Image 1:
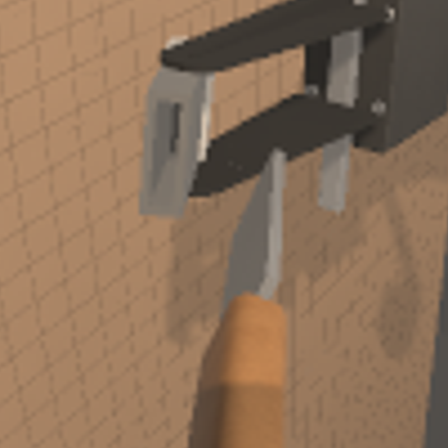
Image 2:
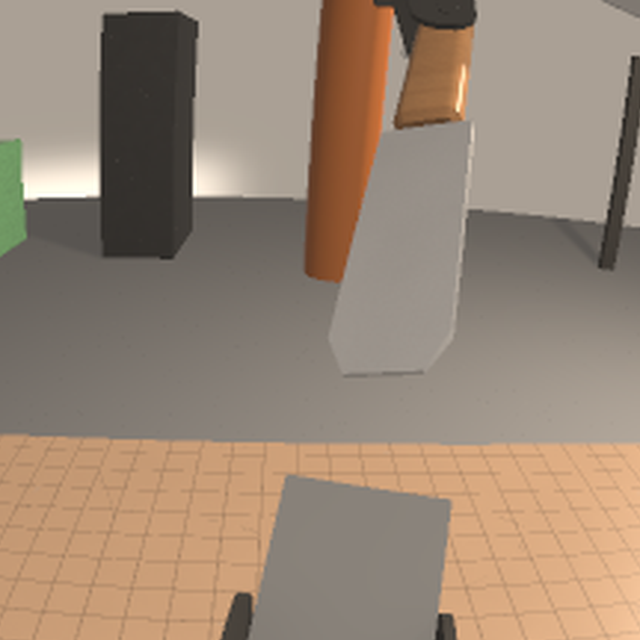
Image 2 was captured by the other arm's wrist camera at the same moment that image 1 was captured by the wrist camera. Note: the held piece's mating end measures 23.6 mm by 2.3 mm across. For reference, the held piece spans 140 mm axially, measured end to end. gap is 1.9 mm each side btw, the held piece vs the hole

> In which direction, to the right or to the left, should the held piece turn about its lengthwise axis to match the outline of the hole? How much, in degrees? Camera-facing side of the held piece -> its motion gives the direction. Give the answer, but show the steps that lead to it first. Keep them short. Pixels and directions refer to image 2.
Across its tip, its midline runs from (343, 375) to (424, 372)
Matched to the hole, that would run from (340, 368) to (425, 380)
So it's rolled about 19° to the left
Answer: 19 deg right

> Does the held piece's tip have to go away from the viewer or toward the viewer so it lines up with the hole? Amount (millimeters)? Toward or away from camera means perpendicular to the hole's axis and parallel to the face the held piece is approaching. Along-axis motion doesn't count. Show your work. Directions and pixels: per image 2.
Image 2: tip at (382, 374), hole at (368, 498)
Image 1: tip at (259, 184), hole at (164, 155)
Let g be the gap along the axis, d the offset away from image 2's camera, and s the offset to the right in image 2
s ≈ -1.4 mm
In image 2 it looks 21.9 mm out along the axis: 0.93 g - 0.38 d = 21.9
In image 1 it looks 22.9 mm across the axis (right is positive): -0.93 d - 0.36 s = 22.9
Solving: g = 13.7 mm, d = -24.1 mm
Answer: 24.1 mm away

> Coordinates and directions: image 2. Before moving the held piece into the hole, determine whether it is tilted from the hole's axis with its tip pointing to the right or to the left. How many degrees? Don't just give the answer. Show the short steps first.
Tip at (382, 374)
50 mm back along its center line: (416, 190)
If it were straight, that would be at (417, 190)
The difference has a component of 1.3 px to the left
At about 4.47 px/mm, that's 1.3 / 4.47 = 0.3 mm
Its back end leans asin(0.3 / 50) = 0° that way
Answer: 0 deg

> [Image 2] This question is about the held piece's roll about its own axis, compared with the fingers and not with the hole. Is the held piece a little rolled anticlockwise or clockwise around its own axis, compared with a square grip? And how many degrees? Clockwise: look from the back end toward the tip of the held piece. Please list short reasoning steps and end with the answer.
Across its tip, its midline runs from (343, 375) to (424, 372)
Square in the fingers, that would run from (340, 368) to (425, 380)
So it's rolled about 19° clockwise
Answer: 19 deg clockwise

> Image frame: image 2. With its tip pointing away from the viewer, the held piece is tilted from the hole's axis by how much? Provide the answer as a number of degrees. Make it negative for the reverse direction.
0

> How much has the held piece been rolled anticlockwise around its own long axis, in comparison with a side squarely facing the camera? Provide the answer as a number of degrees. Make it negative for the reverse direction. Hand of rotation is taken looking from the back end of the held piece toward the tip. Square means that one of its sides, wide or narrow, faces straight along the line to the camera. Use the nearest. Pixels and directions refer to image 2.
-22

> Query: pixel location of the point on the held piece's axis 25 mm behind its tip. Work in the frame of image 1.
(254, 224)

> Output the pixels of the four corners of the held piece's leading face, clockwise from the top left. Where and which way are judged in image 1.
(270, 155), (274, 157), (248, 213), (243, 211)

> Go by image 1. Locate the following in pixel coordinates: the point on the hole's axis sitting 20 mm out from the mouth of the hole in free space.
(153, 181)

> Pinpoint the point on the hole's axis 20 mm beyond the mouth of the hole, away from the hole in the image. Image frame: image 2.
(383, 412)

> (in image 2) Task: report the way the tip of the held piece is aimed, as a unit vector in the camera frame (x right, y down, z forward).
[-0.14, 0.83, -0.53]

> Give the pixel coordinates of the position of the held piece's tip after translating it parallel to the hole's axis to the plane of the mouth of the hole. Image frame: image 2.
(370, 443)

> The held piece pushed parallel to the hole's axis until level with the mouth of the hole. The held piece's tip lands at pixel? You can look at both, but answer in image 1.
(261, 166)

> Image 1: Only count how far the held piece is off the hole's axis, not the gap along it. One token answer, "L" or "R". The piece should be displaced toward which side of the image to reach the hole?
L

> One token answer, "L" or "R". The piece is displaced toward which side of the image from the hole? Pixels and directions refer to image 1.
R
